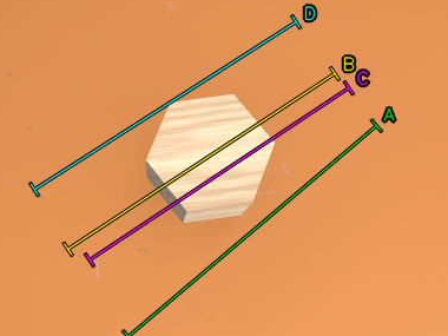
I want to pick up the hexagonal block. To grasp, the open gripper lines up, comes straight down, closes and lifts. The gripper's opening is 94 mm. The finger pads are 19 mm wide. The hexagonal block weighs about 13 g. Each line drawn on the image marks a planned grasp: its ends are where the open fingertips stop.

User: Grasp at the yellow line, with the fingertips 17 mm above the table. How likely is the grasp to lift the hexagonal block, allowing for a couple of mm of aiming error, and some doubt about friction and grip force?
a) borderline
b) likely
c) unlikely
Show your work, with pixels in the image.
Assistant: Open fingertips: [67, 249] and [334, 73]
Way in: clear.
The fingers overlap it by 8 mm from their tips.
Width at the pads: 32 mm
Once gripped, the pads press on it head-on.
Weight: about 13 g
Center of mass: [206, 161], 0 mm horizontally from the middle of where it's gripped
The pads can hold that.
Answer: b
